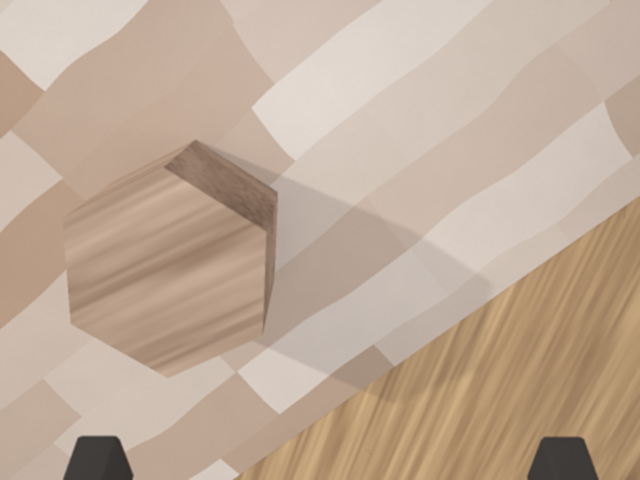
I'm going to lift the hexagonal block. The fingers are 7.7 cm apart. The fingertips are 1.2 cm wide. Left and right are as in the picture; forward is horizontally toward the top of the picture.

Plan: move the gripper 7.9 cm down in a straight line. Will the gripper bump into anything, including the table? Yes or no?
Yes
